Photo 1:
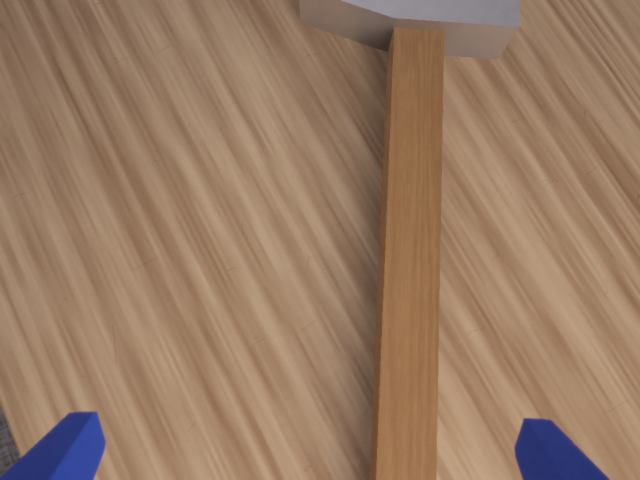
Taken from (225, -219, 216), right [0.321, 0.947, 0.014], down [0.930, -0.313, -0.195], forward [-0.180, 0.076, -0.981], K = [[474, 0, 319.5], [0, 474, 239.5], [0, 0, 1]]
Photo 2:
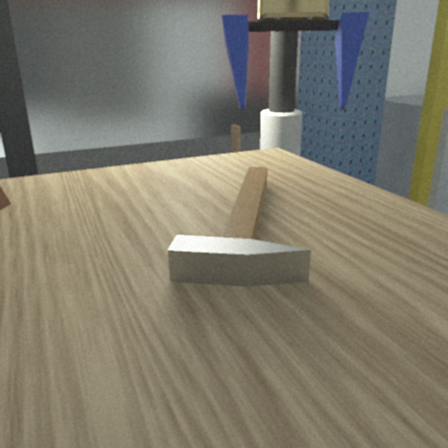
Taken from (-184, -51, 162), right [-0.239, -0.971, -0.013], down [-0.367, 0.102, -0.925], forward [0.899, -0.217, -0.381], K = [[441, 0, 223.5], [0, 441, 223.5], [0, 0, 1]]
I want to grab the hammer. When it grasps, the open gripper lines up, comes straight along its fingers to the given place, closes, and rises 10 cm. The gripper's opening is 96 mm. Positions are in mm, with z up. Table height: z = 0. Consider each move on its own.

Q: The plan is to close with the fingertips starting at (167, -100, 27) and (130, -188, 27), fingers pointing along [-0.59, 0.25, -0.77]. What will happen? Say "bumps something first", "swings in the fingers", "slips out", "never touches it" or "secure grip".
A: never touches it

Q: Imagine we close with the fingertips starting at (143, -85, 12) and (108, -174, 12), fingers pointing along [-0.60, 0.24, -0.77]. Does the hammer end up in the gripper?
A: Yes

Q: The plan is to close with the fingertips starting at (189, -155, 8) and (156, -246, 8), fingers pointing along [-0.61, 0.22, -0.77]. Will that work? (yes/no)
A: no

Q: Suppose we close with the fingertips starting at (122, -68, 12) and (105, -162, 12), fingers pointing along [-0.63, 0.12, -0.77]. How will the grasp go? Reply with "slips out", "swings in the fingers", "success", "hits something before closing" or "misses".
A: success

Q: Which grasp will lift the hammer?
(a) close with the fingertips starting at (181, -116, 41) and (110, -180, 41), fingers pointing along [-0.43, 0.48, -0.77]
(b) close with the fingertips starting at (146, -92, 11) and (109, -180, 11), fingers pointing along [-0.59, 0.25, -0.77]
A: (b)
